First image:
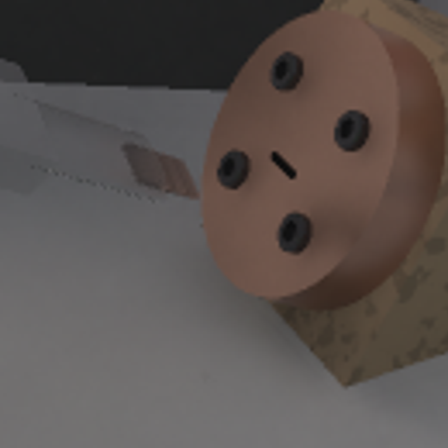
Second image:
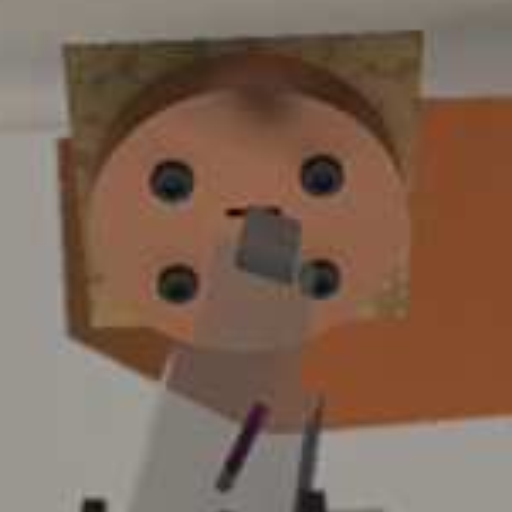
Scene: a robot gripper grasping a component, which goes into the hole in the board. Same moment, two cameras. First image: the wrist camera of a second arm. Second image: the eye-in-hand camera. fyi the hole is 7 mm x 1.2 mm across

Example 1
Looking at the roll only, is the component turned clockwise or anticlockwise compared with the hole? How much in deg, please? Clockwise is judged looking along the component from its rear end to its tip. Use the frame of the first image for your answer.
Clockwise, 19°
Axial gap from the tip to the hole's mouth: 10.7 mm
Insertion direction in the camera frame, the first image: [0.74, 0.26, 0.62]
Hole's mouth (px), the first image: [283, 165]
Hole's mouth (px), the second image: [253, 212]
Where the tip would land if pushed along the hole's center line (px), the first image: [252, 200]
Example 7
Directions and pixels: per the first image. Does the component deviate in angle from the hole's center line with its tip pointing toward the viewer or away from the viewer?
Away
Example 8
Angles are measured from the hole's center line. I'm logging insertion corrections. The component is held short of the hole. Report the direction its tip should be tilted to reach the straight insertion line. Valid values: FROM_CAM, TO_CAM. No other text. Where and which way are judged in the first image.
TO_CAM
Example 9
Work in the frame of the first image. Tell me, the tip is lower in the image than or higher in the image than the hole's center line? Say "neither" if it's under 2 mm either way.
Lower
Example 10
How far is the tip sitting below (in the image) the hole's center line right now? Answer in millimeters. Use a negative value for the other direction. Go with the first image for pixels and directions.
5.7
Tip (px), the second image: [274, 216]
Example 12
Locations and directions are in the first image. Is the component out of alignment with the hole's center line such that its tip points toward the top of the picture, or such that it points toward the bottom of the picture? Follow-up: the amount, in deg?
0°
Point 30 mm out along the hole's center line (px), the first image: [97, 103]
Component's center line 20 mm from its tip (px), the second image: [252, 331]
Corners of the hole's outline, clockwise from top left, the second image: [225, 209], [281, 207], [281, 215], [225, 217]
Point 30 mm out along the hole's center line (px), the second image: [263, 370]
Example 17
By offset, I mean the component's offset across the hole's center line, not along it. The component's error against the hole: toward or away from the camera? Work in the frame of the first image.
Away
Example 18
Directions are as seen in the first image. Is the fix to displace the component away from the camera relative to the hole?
No
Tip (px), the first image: [189, 180]
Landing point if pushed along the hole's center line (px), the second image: [270, 165]
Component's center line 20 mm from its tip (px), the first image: [77, 145]
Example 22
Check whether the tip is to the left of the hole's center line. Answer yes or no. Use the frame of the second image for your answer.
No
